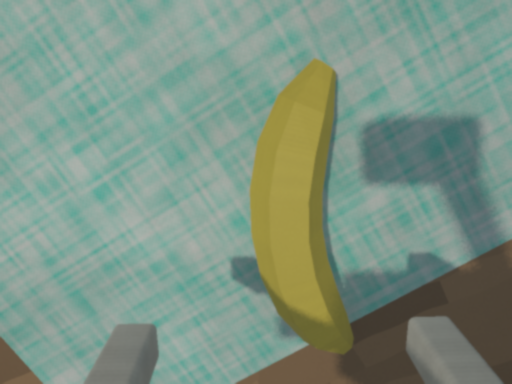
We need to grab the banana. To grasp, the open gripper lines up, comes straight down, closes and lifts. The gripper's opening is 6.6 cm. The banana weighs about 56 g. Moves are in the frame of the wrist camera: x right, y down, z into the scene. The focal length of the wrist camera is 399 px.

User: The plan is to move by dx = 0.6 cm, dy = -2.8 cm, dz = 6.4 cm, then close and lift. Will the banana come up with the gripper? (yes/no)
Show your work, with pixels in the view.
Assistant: Open fingertips: (209, 218) and (364, 214)
Their height above the table: 0.9 cm
Way in: clear.
The fingers overlap it by 1.7 cm from their tips.
Width at the pads: 2.9 cm
Once gripped, the pads press on it head-on.
Weight: about 56 g
Center of mass: (298, 229), 0.6 cm horizontally from the middle of where it's gripped
The pads can hold that.
Answer: yes

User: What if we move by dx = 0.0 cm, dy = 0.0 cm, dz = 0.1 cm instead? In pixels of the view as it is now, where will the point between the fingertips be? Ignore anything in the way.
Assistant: (282, 336)

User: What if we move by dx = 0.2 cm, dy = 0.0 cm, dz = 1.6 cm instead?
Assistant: (284, 318)

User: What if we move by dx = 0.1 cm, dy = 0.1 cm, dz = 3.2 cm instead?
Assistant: (278, 307)

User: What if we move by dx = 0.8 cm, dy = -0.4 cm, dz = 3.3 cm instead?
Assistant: (299, 292)

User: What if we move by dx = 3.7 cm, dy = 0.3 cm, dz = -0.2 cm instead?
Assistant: (424, 352)

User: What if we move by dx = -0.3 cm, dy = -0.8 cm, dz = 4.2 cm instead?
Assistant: (266, 275)

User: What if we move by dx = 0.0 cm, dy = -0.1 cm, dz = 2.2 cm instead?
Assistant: (278, 308)
